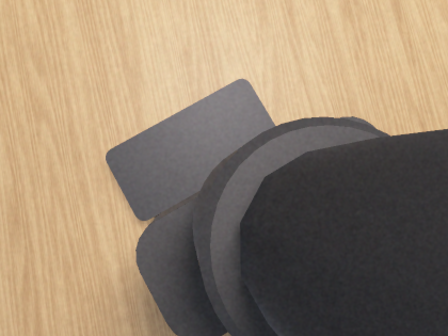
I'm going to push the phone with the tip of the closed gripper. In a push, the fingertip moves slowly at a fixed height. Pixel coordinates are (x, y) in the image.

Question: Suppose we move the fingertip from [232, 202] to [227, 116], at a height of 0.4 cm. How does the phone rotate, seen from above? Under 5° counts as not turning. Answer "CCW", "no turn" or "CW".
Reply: CCW

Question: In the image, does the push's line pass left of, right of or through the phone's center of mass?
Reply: Right of it

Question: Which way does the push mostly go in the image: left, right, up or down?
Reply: up
